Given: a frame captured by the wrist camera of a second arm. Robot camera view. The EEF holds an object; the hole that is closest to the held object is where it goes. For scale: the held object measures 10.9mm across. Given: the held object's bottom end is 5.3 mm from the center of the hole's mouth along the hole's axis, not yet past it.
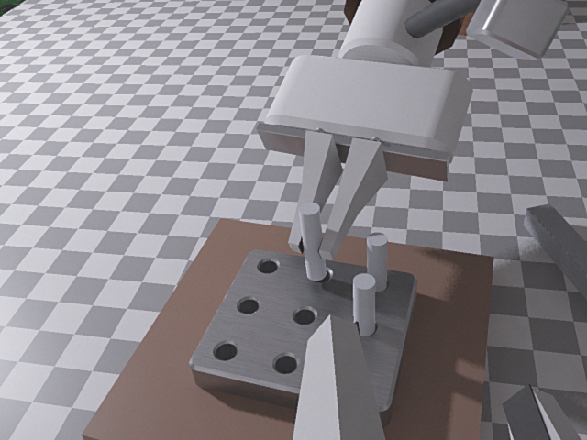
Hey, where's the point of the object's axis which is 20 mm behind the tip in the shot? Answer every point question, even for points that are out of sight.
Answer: [313, 247]
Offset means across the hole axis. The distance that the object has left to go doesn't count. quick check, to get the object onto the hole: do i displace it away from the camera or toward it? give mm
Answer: away from the camera, 5 mm
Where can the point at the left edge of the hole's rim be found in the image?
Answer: [311, 274]
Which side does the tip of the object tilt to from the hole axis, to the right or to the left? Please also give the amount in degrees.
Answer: 2 degrees right
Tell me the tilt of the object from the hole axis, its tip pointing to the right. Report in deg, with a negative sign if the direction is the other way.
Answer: 2
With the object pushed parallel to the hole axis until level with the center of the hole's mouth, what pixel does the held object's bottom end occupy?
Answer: [317, 280]
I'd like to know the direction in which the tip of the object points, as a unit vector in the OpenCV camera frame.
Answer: [0.11, 0.79, 0.60]
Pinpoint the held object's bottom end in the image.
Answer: [316, 273]
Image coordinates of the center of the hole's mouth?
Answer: [321, 274]
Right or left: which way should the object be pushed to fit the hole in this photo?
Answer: It should be pushed to the right.
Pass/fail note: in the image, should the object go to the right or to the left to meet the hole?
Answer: To the right
